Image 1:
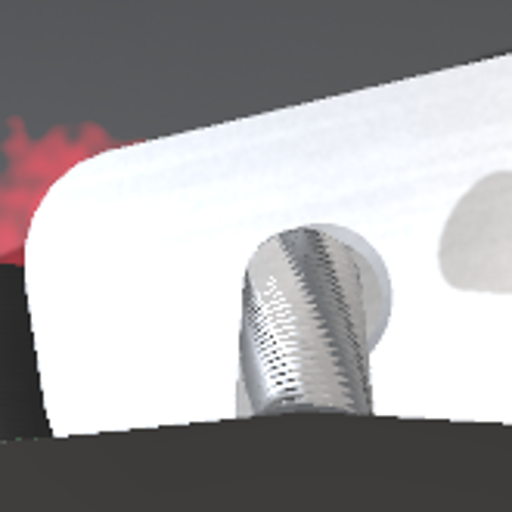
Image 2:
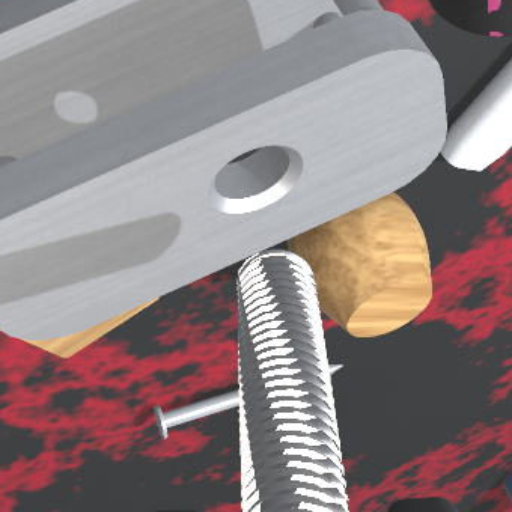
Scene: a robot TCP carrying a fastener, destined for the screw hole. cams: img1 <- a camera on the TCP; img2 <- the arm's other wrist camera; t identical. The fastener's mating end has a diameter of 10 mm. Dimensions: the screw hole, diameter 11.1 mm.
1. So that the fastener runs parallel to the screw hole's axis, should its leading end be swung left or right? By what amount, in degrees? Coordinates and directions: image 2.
11.0° left
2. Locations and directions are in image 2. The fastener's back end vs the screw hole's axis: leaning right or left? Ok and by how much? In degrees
11.0° left
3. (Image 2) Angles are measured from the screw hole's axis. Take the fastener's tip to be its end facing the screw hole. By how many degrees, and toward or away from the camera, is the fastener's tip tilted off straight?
29.2 degrees, away from the camera.
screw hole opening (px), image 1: (318, 299)
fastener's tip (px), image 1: (301, 282)
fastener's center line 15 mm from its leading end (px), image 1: (303, 347)
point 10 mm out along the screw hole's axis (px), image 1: (283, 288)
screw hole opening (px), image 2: (256, 180)
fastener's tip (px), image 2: (275, 280)
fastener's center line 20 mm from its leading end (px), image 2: (285, 389)
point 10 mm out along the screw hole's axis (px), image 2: (284, 238)
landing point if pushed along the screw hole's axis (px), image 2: (232, 187)
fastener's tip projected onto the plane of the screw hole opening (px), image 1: (354, 300)
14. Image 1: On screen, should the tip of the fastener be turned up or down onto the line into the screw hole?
down
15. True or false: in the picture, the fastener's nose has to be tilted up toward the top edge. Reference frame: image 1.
False
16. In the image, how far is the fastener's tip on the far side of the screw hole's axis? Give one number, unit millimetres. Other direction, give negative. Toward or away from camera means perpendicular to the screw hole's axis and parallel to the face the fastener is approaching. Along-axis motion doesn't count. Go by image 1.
-3.3
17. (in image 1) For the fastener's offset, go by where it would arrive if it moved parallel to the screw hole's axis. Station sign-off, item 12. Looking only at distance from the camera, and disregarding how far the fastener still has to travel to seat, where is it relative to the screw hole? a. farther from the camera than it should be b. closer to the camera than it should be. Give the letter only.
b
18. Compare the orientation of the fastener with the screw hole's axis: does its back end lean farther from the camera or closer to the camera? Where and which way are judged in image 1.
closer
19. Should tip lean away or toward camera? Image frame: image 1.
toward
